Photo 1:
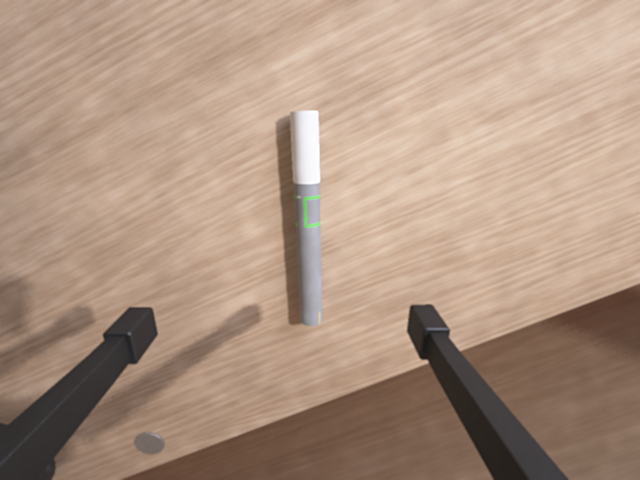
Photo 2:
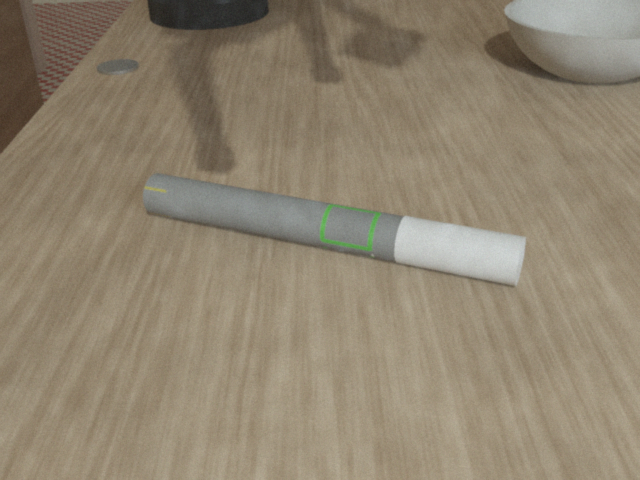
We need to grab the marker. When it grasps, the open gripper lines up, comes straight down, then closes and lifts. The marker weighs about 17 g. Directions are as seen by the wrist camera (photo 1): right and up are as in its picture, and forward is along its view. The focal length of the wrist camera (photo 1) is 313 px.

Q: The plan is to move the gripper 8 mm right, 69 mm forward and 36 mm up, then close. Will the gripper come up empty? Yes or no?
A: Yes
